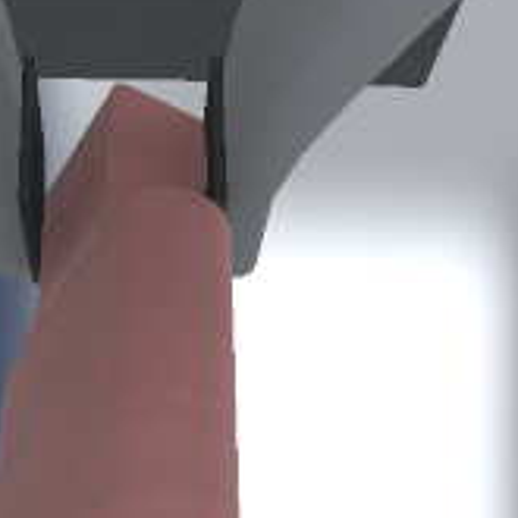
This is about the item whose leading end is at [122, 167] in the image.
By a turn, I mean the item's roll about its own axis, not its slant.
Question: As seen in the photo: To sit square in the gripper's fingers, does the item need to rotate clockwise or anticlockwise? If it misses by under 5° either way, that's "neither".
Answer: anticlockwise
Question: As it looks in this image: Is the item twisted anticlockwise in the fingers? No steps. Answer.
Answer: no
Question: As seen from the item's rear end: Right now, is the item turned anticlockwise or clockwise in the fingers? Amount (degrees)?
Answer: 28° clockwise
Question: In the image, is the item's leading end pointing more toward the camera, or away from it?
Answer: away
